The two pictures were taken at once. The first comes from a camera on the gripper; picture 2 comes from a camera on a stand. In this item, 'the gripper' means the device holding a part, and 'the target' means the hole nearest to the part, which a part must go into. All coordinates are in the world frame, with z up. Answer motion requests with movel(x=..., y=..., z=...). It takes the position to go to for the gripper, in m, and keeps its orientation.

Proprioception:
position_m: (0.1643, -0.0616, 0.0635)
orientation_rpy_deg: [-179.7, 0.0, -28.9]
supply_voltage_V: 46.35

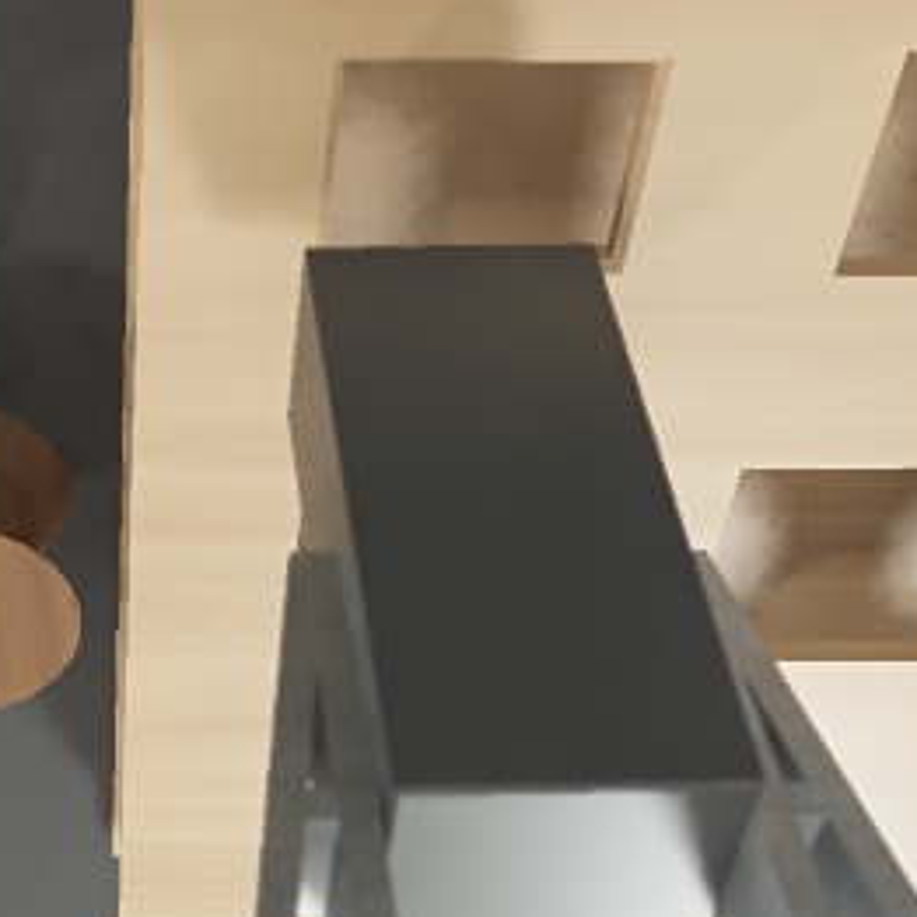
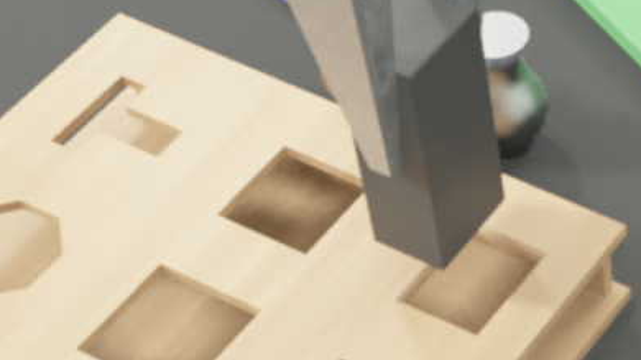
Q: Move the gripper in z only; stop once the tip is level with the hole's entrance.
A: movel(x=0.1643, y=-0.0616, z=0.0548)
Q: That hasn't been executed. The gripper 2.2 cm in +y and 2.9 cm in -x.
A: movel(x=0.1353, y=-0.0396, z=0.0635)
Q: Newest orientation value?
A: [-179.7, 0.0, -28.9]
